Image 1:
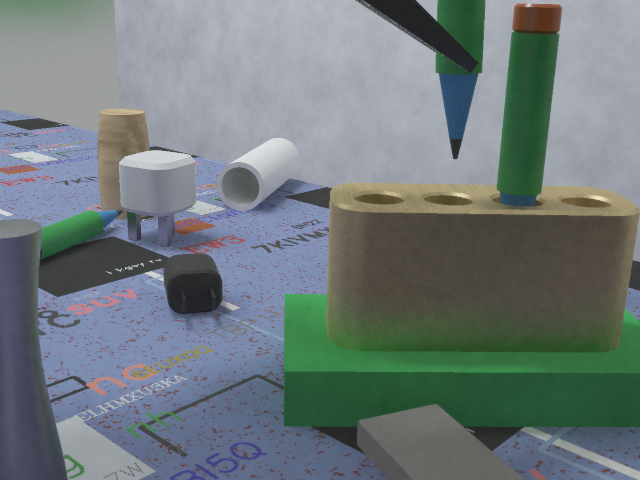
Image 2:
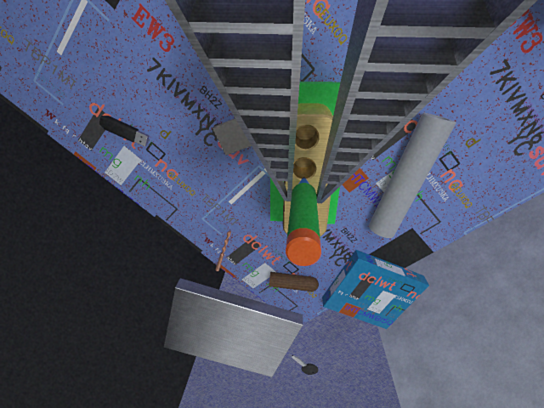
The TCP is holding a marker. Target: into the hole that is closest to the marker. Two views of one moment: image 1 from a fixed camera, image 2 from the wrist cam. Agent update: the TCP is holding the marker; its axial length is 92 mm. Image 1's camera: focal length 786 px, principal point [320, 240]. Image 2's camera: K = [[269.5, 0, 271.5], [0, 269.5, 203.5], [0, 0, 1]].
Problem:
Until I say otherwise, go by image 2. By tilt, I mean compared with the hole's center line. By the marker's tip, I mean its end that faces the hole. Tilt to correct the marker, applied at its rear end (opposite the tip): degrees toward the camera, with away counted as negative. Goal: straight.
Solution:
-3°
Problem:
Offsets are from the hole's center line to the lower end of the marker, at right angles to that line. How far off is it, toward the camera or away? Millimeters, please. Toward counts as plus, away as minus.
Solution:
-1 mm
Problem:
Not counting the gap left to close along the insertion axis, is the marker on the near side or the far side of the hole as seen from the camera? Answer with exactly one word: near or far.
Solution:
far
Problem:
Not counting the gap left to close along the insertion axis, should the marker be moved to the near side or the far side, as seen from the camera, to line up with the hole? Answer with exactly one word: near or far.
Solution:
near
